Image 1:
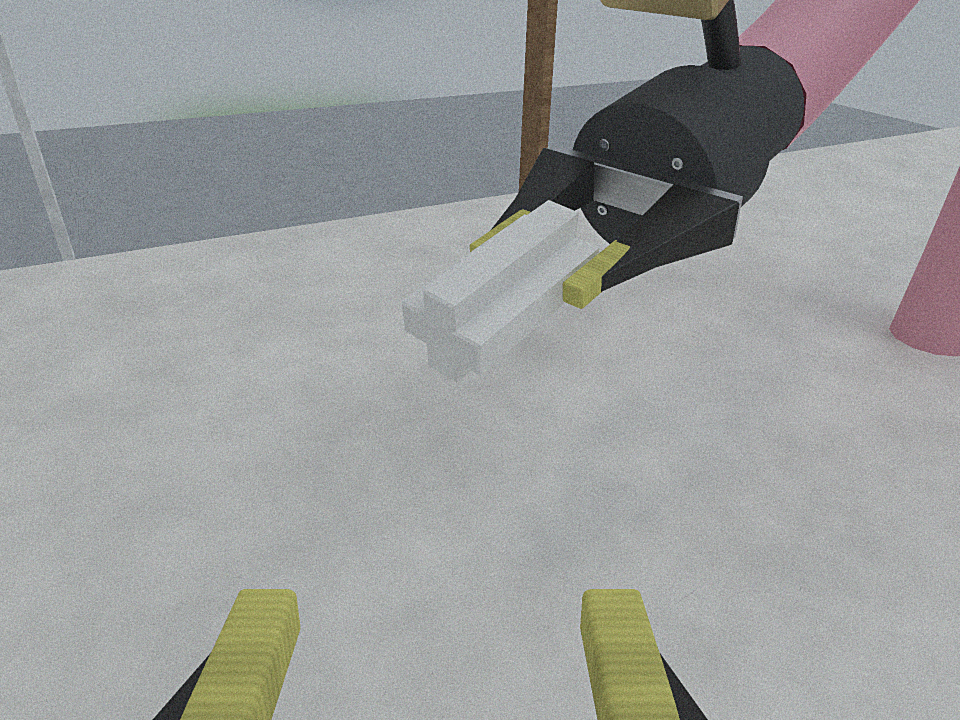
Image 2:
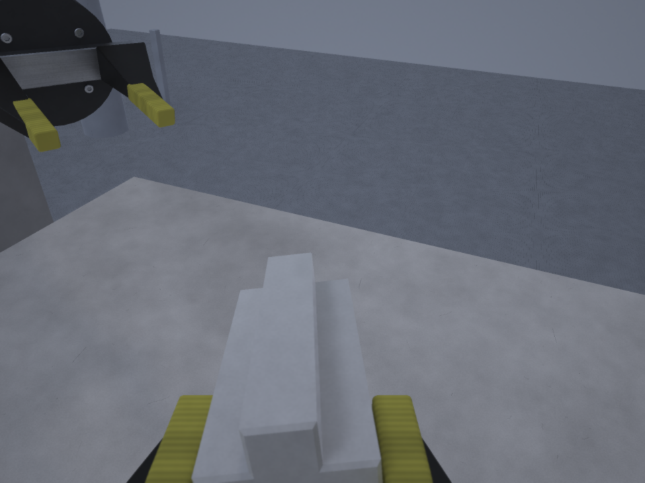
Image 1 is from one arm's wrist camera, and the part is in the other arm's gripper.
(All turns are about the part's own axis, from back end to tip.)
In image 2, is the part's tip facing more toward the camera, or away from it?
Away
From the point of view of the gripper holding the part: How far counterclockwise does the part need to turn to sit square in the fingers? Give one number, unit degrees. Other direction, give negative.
-6
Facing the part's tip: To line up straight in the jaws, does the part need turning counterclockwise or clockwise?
Counterclockwise
